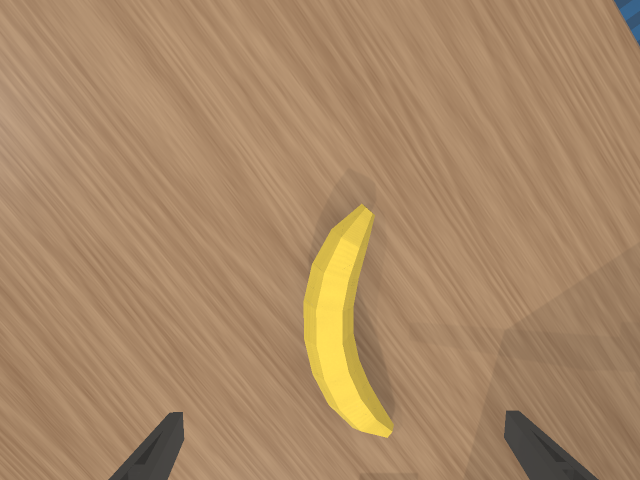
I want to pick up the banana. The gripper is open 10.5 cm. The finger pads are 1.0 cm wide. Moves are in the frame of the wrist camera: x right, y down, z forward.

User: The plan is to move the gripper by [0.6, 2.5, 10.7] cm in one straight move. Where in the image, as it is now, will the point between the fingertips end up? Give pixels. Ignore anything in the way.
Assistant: [345, 397]

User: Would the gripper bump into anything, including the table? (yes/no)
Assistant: no

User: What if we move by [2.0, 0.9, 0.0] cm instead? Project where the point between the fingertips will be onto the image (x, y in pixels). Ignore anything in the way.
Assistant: [407, 452]

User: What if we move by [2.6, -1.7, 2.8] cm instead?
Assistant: [408, 352]

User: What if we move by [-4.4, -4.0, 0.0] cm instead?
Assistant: [210, 301]
